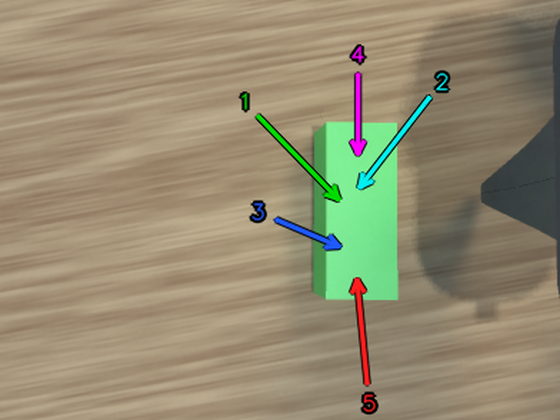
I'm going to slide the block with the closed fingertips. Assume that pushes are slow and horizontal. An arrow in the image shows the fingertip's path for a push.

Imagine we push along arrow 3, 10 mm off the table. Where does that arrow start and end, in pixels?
From (276, 219) to (338, 246)

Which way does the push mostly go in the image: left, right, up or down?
right

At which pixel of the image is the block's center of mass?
(353, 211)

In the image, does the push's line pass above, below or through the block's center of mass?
Below it

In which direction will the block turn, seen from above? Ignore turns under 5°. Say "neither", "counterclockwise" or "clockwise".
counterclockwise
